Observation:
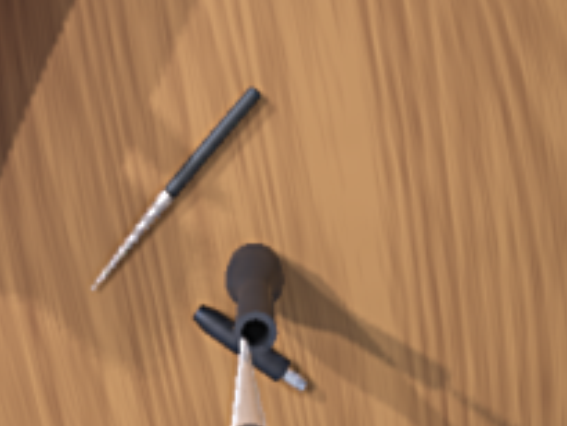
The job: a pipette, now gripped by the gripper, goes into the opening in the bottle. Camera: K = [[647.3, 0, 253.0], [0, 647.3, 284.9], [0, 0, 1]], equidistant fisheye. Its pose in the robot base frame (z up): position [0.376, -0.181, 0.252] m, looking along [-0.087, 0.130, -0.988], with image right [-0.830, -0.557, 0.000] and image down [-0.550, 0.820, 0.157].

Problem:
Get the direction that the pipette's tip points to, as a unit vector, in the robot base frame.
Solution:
[0.06, -0.03, -1.00]
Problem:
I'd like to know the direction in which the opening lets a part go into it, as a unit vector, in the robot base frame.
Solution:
[0.00, 0.00, -1.00]
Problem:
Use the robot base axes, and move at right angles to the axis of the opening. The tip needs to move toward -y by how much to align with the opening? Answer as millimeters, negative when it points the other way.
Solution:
1.5
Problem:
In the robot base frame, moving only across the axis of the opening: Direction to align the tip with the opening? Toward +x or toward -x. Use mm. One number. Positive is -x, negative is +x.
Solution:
2.0
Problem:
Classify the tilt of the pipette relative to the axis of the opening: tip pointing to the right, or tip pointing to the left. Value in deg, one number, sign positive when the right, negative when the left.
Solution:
-2
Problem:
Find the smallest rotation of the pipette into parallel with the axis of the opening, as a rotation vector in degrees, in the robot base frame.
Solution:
[2, 3, 0]
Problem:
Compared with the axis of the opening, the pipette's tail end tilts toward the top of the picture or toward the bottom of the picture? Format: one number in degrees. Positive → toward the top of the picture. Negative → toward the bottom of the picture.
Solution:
-3
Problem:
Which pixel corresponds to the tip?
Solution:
(244, 340)
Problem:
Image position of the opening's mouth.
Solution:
(255, 333)
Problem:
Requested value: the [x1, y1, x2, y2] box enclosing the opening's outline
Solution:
[240, 318, 270, 347]
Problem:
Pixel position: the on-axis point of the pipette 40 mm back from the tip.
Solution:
(248, 415)
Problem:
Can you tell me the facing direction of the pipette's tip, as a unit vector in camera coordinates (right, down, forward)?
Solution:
[-0.03, -0.21, 0.98]
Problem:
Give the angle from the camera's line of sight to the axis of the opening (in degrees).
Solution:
13 degrees
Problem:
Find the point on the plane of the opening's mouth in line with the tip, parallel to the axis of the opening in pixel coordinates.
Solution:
(244, 333)
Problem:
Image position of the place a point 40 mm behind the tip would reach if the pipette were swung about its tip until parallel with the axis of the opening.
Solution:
(240, 401)
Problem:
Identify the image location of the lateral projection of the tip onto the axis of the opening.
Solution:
(255, 340)
